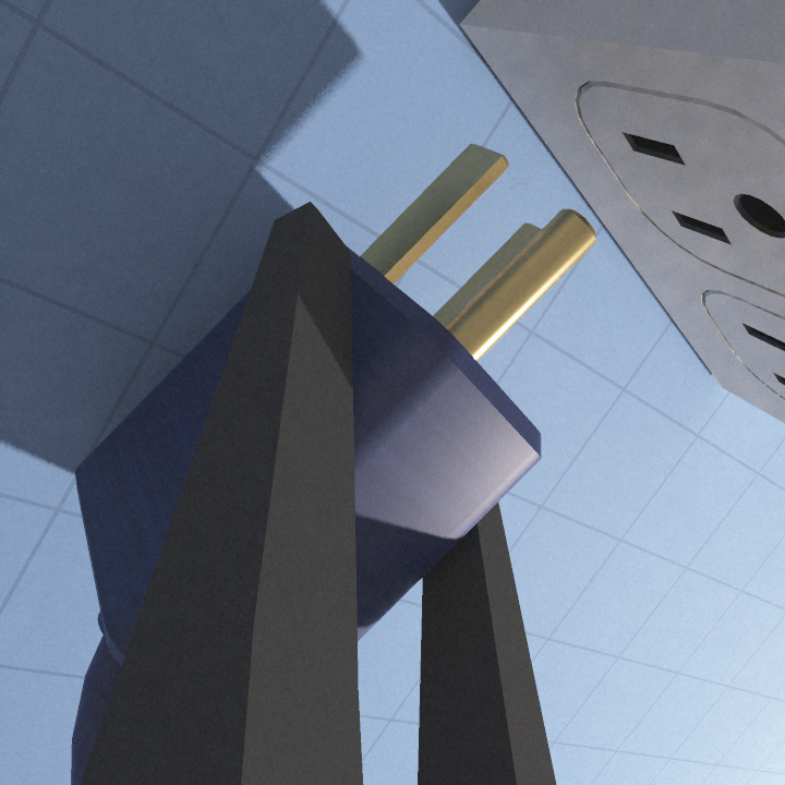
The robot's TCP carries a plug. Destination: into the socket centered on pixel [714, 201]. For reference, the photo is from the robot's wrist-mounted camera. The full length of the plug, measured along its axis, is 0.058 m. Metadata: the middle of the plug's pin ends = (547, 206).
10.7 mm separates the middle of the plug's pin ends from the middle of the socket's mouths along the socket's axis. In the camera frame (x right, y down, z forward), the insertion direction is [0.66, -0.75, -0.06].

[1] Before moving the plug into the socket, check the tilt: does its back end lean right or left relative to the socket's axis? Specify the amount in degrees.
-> Left, 3°

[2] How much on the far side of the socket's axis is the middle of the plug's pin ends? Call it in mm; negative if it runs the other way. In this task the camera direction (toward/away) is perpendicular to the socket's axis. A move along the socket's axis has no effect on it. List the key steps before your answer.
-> Tip at (547, 206), socket at (714, 201)
Gap along the axis ≈ 10.7 mm
Pushed straight in, it lands at (616, 128)
Its miss has a component of 7.2 px away from the camera
Scale that way ≈ 3.82 px/mm
Offset = 7.2 / 3.82 = 1.9 mm
Final answer: 1.9

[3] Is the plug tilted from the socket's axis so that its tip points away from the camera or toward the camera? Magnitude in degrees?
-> Away, 2°

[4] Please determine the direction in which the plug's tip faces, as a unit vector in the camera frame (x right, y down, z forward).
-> [0.70, -0.71, -0.03]

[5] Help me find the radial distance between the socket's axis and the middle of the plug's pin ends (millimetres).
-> 12.6 mm
